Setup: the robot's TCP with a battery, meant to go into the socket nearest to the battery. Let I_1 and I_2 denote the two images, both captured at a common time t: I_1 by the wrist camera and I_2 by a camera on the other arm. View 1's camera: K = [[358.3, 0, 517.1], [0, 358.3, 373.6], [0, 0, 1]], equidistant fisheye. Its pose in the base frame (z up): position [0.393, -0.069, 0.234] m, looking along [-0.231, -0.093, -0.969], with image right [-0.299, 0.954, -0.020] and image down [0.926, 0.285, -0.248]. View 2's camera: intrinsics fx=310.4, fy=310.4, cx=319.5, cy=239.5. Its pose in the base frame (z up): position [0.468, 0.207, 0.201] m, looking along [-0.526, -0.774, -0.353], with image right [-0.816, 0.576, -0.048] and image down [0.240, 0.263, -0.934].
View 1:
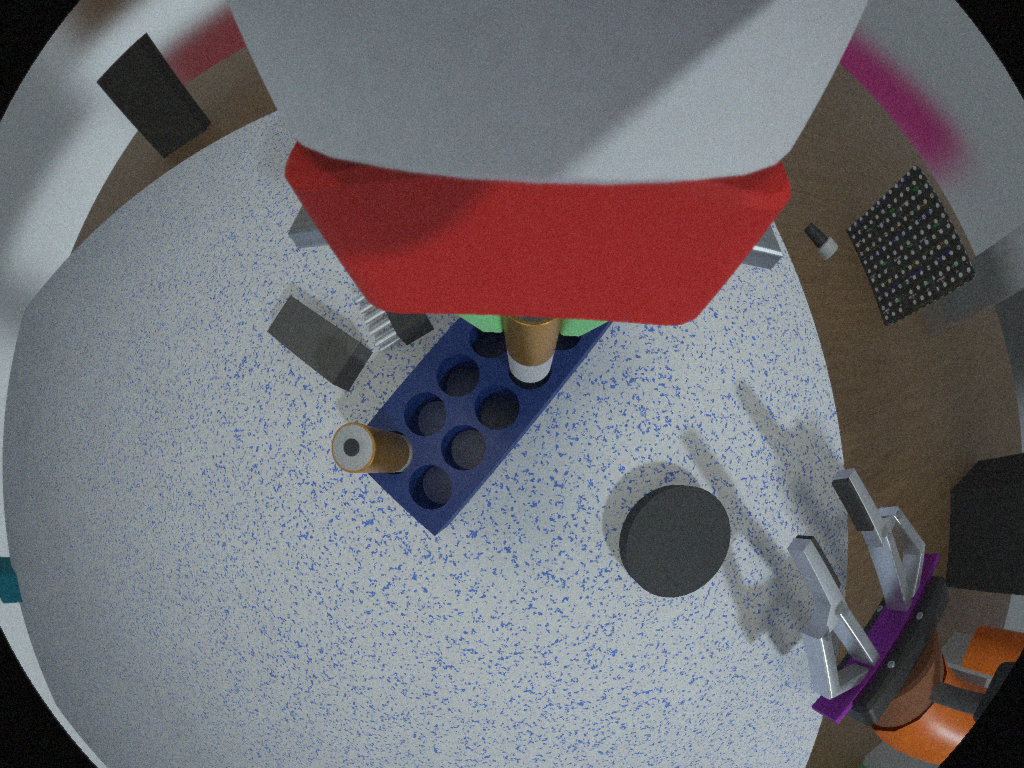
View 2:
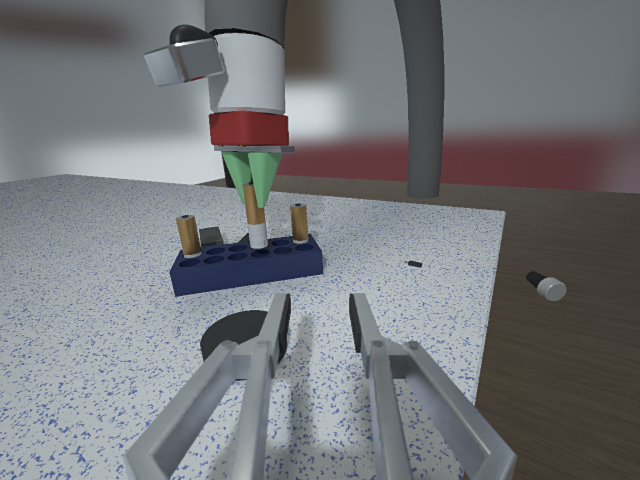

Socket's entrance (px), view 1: (529, 367)
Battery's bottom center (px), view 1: (530, 362)
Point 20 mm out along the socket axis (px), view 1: (530, 354)
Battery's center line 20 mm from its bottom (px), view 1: (530, 347)
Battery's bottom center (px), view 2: (259, 245)
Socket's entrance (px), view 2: (260, 253)
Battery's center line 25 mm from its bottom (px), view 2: (256, 222)
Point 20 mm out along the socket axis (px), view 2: (258, 235)
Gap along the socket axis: 0.88 cm
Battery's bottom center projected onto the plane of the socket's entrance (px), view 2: (260, 253)
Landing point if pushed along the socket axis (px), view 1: (529, 367)
